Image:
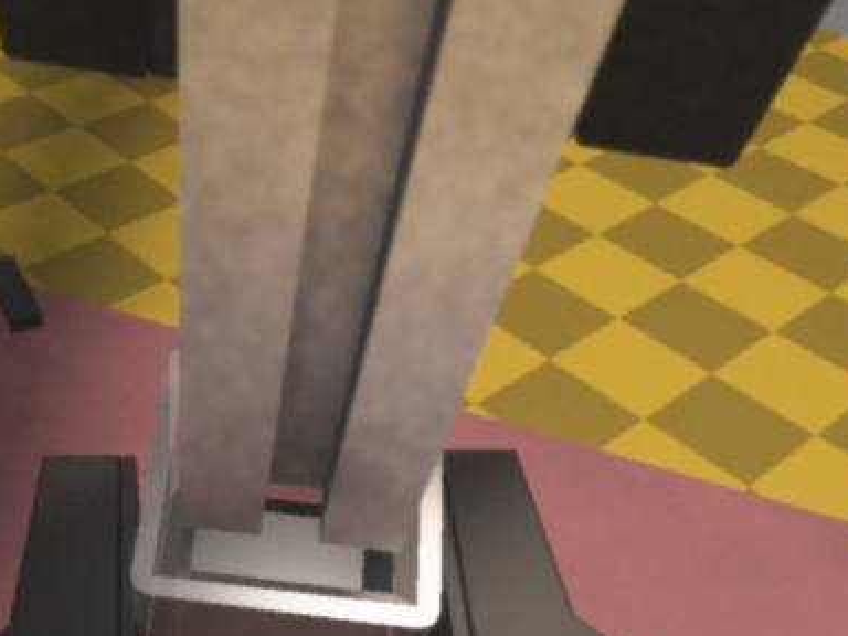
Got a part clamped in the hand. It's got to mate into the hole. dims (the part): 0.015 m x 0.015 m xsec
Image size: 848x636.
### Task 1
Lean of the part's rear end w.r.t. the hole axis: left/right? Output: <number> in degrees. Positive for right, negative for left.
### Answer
0.0

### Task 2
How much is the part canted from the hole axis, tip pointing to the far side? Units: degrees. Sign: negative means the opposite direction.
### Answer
0.0

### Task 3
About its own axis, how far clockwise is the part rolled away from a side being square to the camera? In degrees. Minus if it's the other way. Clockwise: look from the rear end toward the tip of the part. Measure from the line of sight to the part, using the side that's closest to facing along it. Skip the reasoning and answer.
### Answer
-4.1
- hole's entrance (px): (295,477)
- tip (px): (298,445)
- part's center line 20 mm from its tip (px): (333,249)
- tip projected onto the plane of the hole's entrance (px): (292,479)
